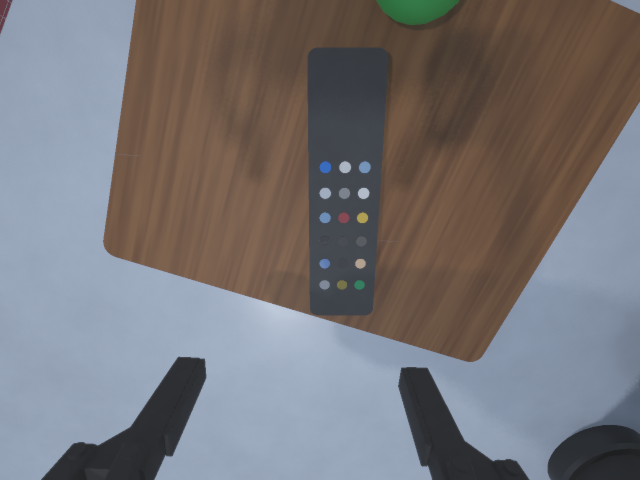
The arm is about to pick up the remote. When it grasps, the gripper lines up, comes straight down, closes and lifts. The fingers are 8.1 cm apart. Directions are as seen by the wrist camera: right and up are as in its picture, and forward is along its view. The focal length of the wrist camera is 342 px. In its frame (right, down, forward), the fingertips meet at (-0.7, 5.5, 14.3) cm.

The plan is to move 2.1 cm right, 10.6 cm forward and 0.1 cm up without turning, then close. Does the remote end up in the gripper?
No.

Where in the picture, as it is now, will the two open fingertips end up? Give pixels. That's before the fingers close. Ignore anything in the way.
(283, 311) and (394, 316)
